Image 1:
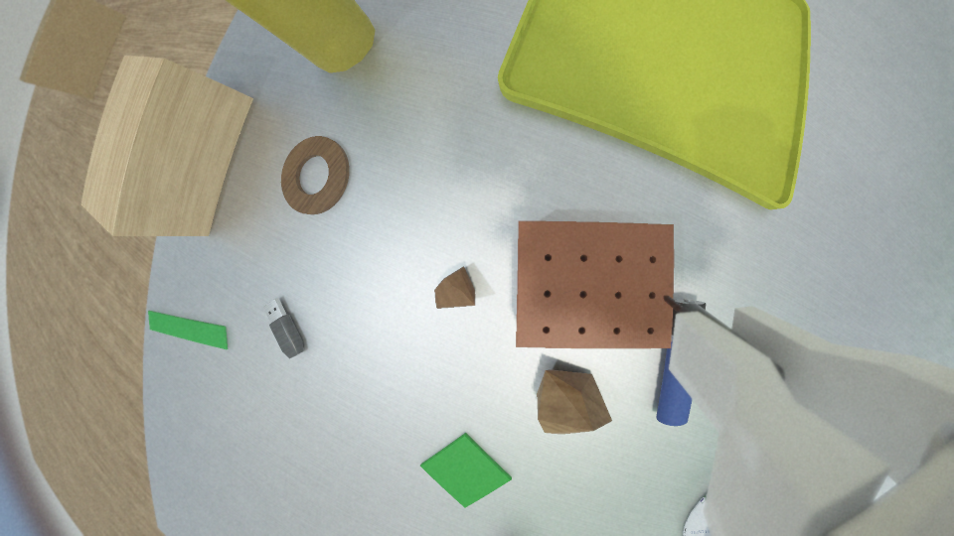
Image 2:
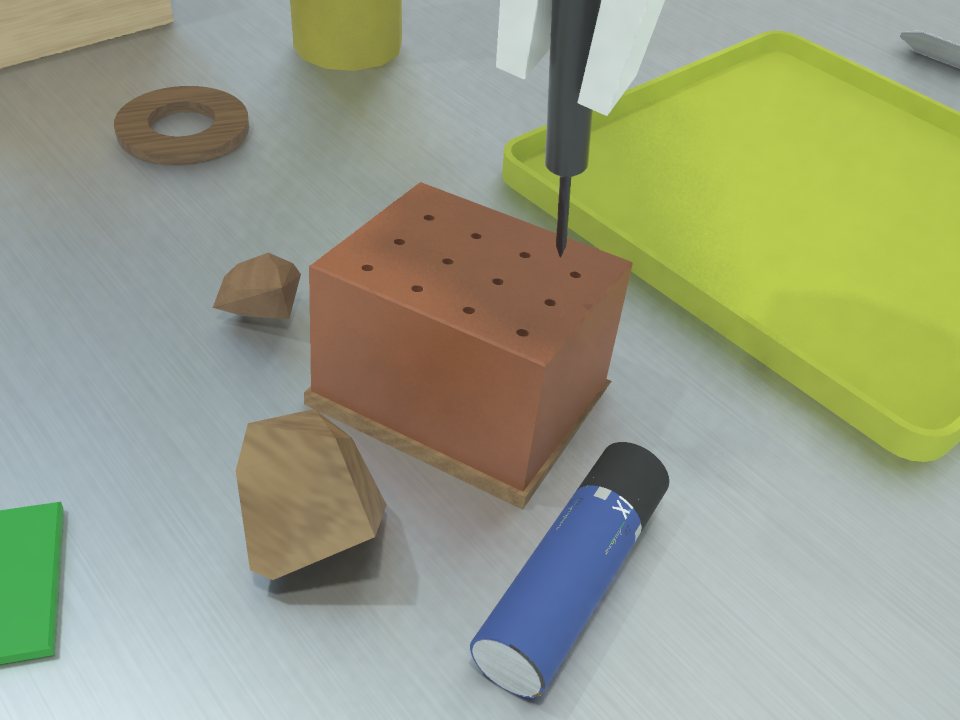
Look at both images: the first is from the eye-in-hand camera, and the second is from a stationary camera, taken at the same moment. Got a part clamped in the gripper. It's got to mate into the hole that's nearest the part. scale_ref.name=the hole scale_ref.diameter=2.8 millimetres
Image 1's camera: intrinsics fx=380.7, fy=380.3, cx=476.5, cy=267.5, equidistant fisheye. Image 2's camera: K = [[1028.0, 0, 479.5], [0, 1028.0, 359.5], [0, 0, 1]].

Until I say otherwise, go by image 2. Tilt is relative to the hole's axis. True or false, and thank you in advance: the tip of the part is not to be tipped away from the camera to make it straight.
True
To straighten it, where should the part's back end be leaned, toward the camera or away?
It should be leaned away from the camera.
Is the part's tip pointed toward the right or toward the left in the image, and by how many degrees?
Toward the right, 4.4°
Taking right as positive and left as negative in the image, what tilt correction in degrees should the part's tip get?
-4.4°
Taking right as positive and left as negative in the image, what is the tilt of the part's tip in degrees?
4.4°
